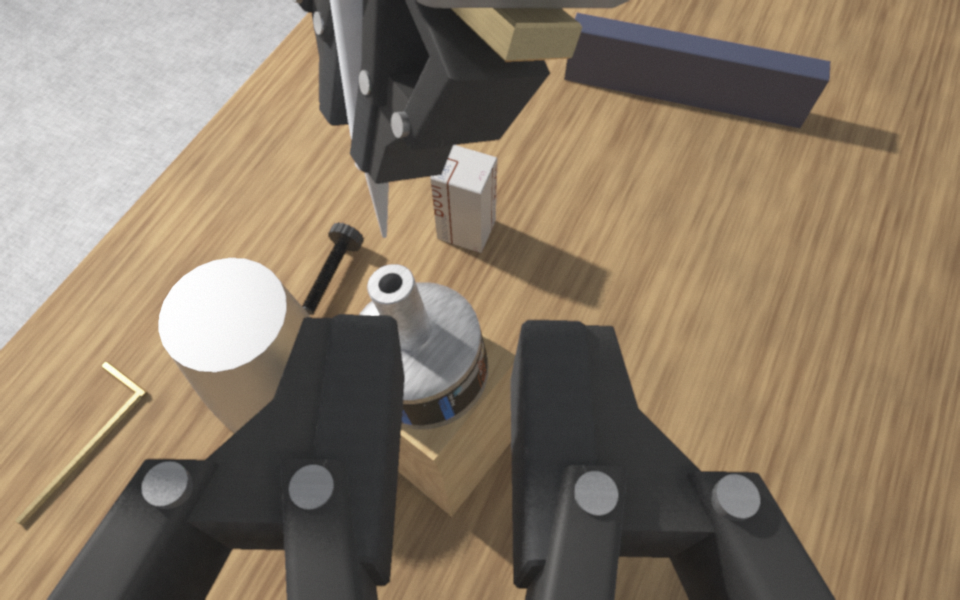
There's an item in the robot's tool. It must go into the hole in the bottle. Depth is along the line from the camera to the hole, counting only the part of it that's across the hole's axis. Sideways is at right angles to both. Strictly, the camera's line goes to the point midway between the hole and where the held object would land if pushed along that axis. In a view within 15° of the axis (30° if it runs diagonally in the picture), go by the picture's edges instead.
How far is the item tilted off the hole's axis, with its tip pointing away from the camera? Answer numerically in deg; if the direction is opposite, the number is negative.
0
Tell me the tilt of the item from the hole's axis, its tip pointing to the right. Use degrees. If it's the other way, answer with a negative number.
-10
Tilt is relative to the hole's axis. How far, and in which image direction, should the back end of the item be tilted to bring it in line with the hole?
10° to the left
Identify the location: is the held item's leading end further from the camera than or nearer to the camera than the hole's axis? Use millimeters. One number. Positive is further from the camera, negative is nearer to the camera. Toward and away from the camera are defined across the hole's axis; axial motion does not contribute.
5.2
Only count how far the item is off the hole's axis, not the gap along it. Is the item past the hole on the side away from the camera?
Yes
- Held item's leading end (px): [384, 236]
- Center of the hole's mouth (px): [390, 283]
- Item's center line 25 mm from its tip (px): [376, 168]
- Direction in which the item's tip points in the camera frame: [-0.03, 0.61, 0.79]
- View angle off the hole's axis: 37°
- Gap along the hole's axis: 14.0 mm
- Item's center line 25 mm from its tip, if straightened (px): [360, 174]
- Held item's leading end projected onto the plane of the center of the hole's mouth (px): [396, 265]
